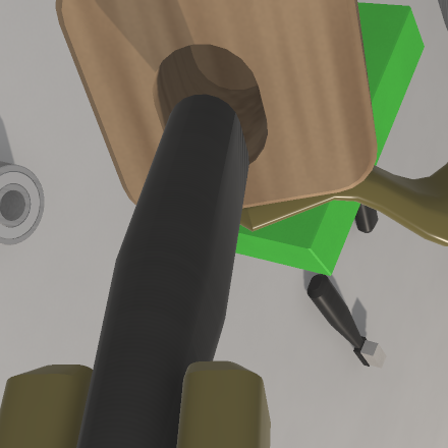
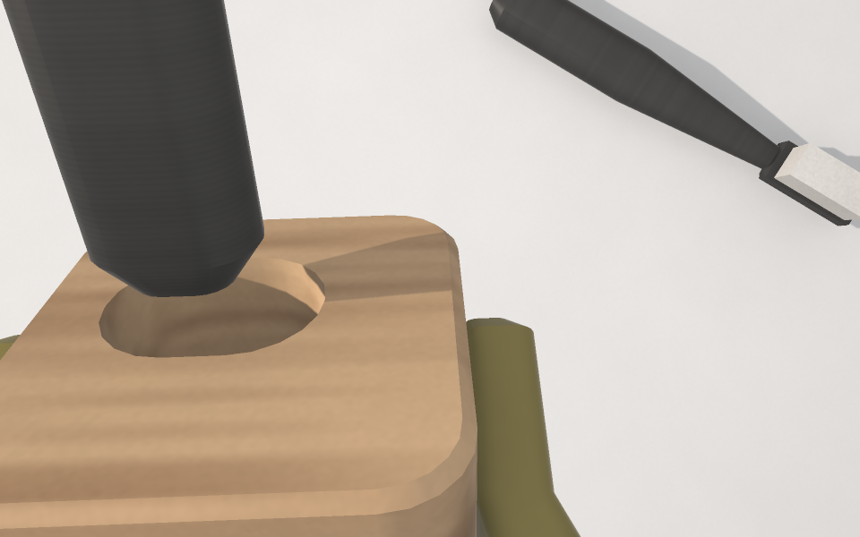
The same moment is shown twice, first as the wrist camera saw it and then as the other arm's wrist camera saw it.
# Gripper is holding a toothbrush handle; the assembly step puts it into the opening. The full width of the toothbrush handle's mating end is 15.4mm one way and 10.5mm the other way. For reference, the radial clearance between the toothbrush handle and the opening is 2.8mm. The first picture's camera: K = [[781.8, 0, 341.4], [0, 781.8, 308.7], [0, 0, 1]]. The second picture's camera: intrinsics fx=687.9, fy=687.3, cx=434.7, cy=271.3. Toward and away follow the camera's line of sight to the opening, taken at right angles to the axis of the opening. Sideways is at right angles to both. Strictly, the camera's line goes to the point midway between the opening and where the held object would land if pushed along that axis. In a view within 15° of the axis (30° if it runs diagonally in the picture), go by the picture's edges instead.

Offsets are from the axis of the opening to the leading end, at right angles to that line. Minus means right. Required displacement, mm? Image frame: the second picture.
-1.8 mm

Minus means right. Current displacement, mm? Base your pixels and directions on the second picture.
1.8 mm
